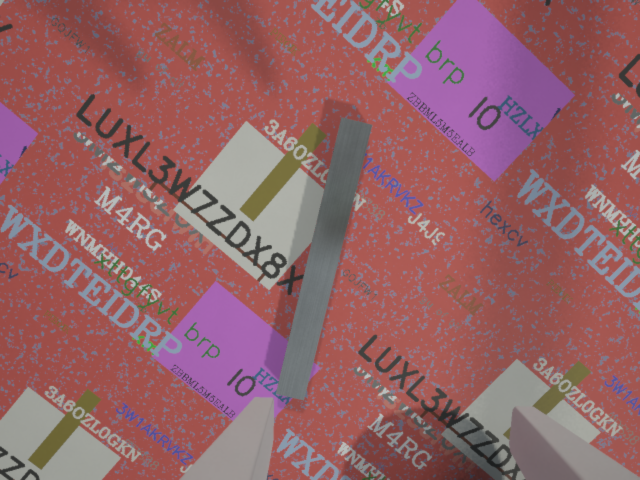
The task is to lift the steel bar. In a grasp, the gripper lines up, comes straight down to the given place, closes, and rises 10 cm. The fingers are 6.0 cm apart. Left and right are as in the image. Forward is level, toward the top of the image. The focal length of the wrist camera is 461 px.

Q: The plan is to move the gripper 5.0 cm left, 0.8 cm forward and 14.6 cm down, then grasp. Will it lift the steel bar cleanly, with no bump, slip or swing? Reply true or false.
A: false

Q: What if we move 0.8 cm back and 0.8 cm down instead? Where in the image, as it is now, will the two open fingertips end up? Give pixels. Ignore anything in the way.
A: (277, 428) and (497, 436)

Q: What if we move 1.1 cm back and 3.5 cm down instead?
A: (286, 391) and (467, 397)

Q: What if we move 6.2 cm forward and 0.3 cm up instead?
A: (267, 171) and (534, 179)

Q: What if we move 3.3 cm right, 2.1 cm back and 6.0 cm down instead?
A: (378, 384) and (532, 389)

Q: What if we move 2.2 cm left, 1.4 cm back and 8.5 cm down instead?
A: (246, 343) and (382, 347)

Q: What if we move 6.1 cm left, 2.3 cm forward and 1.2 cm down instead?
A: (53, 316) and (272, 323)

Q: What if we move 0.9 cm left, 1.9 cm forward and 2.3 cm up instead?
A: (213, 391) and (518, 401)

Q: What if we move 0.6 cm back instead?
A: (274, 438) and (509, 447)
